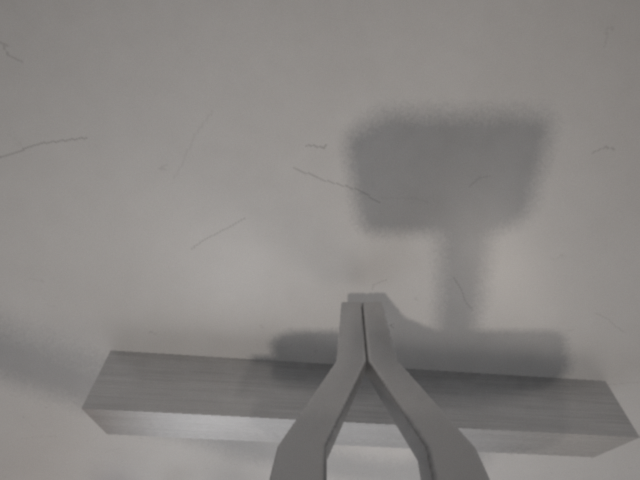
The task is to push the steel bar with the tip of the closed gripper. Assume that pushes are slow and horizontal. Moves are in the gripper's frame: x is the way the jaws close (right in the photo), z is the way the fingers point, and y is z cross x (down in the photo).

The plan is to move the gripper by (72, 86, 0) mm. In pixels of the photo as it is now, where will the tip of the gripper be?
(495, 410)

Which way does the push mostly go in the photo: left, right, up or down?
right

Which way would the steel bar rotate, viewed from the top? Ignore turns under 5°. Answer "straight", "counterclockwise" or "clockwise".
clockwise
